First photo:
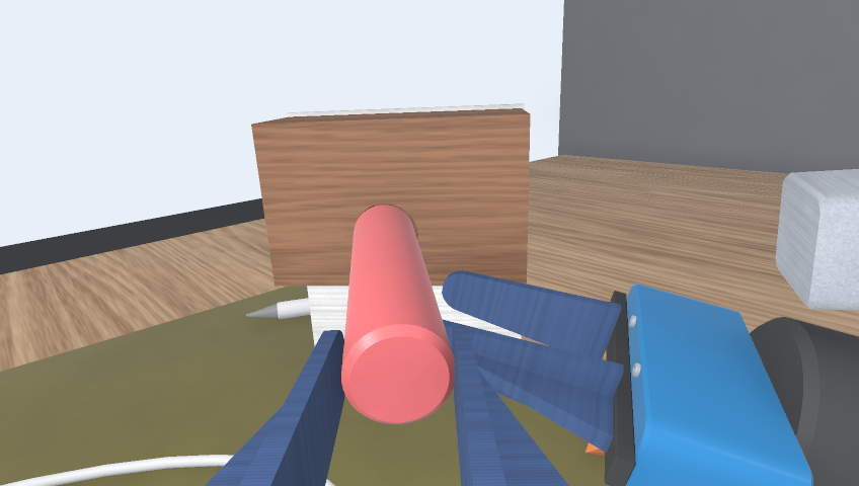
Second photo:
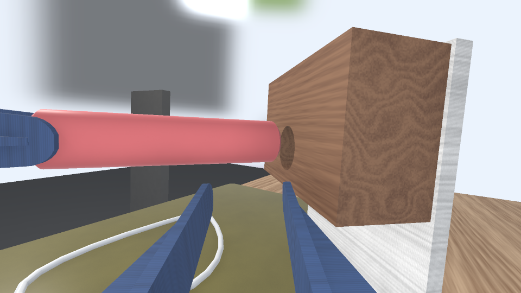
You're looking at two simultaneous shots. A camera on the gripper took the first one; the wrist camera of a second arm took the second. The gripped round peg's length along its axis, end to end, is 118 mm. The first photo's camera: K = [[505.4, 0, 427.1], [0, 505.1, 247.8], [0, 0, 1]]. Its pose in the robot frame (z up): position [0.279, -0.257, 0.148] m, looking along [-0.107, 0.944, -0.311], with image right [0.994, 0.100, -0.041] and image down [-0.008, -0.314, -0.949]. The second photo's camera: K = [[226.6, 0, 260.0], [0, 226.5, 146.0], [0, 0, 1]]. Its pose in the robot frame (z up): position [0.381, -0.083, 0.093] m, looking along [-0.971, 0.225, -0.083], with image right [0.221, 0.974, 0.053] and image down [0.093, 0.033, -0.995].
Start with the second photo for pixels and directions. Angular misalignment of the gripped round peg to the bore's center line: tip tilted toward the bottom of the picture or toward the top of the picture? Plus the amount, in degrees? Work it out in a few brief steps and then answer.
Tip at [272, 141]
50 mm back along its center line: [195, 140]
If it were straight, that would be at [194, 138]
The difference has a component of 2.4 px toward the bottom of the picture
At about 1.68 px/mm, that's 2.4 / 1.68 = 1.4 mm
Its back end leans asin(1.4 / 50) = 2° that way, so its tip points toward the top of the picture
Final answer: 2° up

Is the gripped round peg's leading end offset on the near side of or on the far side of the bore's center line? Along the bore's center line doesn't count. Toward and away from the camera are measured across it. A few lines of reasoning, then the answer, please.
The second photo: tip at [272, 141], bore at [286, 148]
The first photo: tip at [383, 232], bore at [386, 234]
Let g be the gap along the axis, d the offset away from the second photo's camera, and s the offset downward in the second photo
s ≈ -4.0 mm
In the second photo it looks 9.4 mm out along the axis: 0.94 g + 0.33 d = 9.4
In the first photo it looks -1.3 mm across the axis (right is positive): -0.79 d + 0.62 s = -1.3
Solving: g = 10.5 mm, d = -1.5 mm
Final answer: near side

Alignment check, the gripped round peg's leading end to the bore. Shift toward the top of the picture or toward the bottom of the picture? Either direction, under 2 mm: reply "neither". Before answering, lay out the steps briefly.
Tip at [272, 141], bore at [286, 148]
Gap along the axis ≈ 10.5 mm
Pushed straight in, it lands at [287, 142]
Its miss has a component of 5.8 px toward the top of the picture
Scale that way ≈ 1.47 px/mm
Offset = 5.8 / 1.47 = 3.9 mm
Final answer: down

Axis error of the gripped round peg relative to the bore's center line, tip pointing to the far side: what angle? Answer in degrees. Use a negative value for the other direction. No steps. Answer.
12
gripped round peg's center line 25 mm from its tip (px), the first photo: [385, 250]
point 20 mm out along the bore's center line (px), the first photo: [377, 248]
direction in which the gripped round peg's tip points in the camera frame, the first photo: [-0.11, -0.32, 0.94]
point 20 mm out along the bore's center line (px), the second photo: [257, 147]
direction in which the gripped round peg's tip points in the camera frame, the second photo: [0.91, 0.00, 0.42]
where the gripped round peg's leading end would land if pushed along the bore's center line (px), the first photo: [388, 226]
